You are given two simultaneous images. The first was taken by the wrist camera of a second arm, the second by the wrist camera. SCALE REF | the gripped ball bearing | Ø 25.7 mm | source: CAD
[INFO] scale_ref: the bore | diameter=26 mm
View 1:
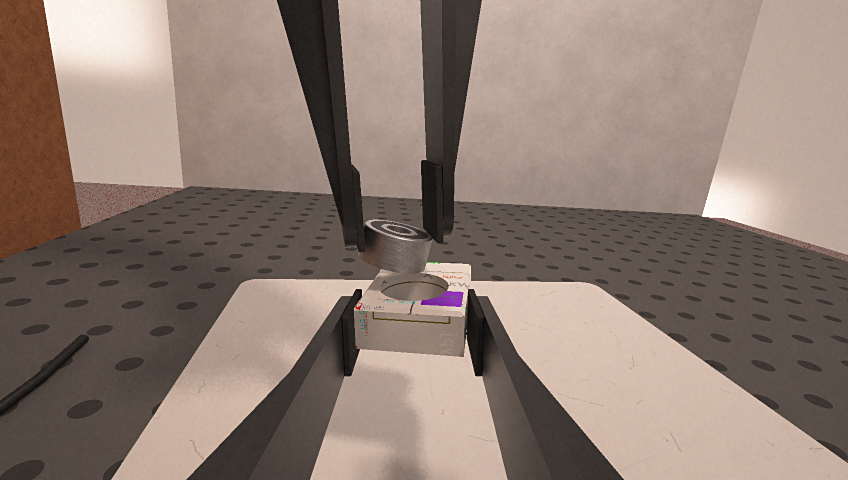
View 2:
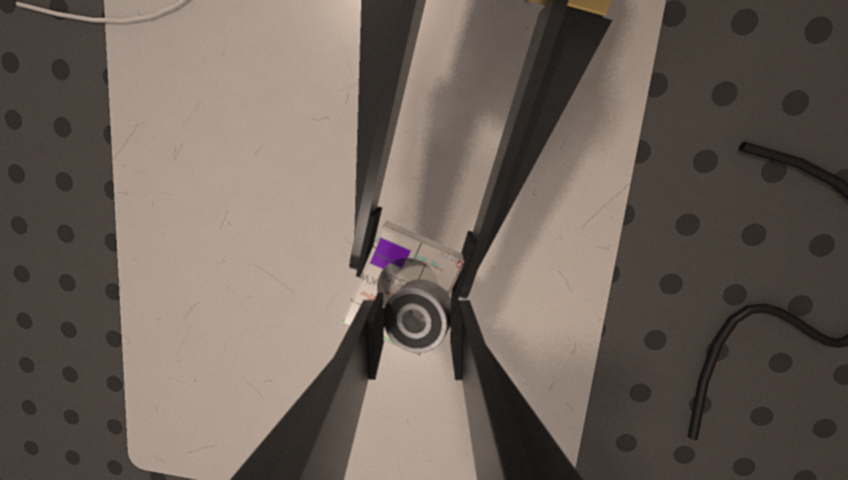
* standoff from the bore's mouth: 8.4 mm
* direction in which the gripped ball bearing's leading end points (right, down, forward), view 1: [-0.24, 0.94, 0.23]
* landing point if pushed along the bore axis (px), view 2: [423, 302]
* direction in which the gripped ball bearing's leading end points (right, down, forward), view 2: [0.28, -0.19, 0.94]
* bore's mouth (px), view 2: [407, 287]
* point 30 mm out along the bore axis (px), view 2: [401, 314]
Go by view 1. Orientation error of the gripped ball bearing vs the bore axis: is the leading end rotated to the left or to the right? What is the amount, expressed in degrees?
15° left
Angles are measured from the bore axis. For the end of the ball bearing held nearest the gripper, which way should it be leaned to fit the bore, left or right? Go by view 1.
left
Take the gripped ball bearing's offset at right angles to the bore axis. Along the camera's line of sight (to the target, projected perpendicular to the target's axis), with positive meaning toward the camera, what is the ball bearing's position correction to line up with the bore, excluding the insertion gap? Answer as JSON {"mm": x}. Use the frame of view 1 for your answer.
{"mm": 5.1}
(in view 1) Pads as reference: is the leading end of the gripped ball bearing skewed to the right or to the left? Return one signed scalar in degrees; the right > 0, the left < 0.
-16
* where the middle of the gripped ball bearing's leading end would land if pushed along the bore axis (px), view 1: [392, 281]
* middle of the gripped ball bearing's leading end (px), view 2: [423, 309]
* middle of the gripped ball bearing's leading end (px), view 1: [392, 260]
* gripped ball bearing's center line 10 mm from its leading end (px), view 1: [397, 235]
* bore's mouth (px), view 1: [414, 285]
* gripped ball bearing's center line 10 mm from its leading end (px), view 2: [415, 319]
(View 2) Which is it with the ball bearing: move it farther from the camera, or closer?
Move it closer to the camera, 5.6 mm.
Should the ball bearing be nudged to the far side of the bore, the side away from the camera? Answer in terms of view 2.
No
